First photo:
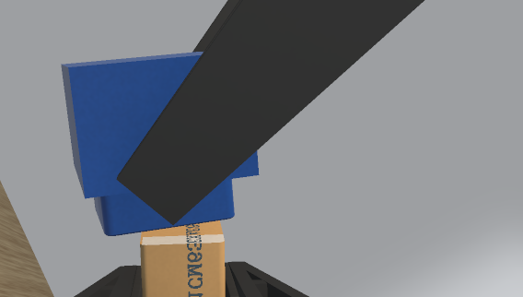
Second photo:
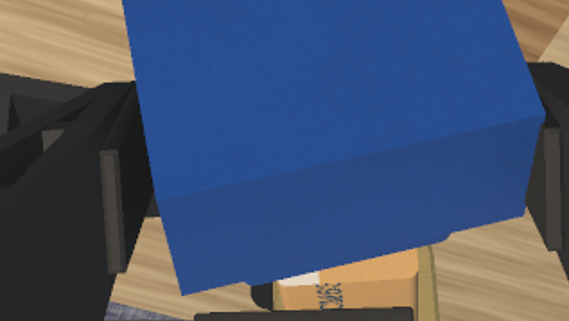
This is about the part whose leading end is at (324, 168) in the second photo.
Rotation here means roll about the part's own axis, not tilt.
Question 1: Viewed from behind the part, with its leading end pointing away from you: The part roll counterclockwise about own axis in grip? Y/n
yes
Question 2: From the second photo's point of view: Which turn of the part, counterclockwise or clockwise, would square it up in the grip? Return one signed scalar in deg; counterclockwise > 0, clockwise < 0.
-11
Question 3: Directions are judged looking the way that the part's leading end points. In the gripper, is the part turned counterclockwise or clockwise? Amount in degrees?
11° counterclockwise
